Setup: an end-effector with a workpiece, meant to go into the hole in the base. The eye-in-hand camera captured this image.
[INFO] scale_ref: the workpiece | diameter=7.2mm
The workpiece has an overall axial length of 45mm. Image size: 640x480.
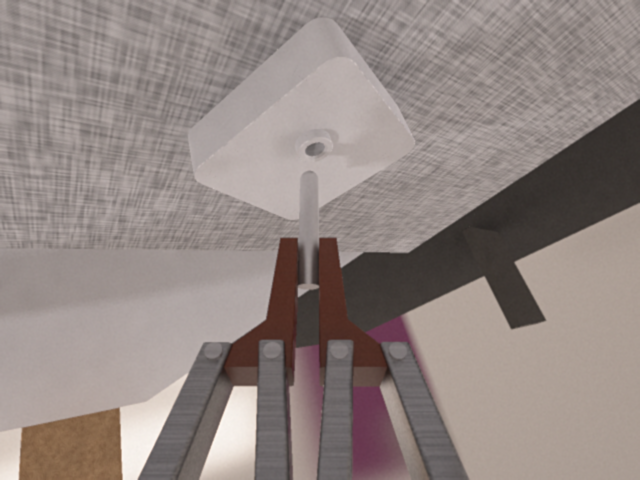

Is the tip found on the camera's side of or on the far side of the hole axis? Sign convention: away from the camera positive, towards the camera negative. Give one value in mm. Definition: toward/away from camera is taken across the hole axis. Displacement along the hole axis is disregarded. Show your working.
Tip at (309, 172), hole at (315, 150)
Gap along the axis ≈ 6.8 mm
Pushed straight in, it lands at (304, 158)
Its miss has a component of 3.6 px away from the camera
Scale that way ≈ 1.6 px/mm
Offset = 3.6 / 1.6 = 2.2 mm
So: +2.2
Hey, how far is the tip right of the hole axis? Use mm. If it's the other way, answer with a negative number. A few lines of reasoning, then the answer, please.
Tip at (309, 172), hole at (315, 150)
Gap along the axis ≈ 6.8 mm
Pushed straight in, it lands at (304, 158)
Its miss has a component of 12.4 px left
Scale that way ≈ 2.57 px/mm
Offset = 12.4 / 2.57 = 4.8 mm
So: -4.8
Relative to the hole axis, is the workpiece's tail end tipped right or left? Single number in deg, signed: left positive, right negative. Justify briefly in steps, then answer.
Tip at (309, 172)
30 mm back along its center line: (308, 244)
If it were straight, that would be at (331, 240)
The difference has a component of 22.9 px left
At about 2.84 px/mm, that's 22.9 / 2.84 = 8.1 mm
Its tail end leans asin(8.1 / 30) = 16° that way, so its tip points right
So: +16
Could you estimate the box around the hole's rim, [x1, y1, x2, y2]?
[305, 143, 325, 157]
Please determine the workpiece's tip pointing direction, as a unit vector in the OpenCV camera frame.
[0.00, -0.92, 0.39]
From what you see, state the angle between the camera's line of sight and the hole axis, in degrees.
52
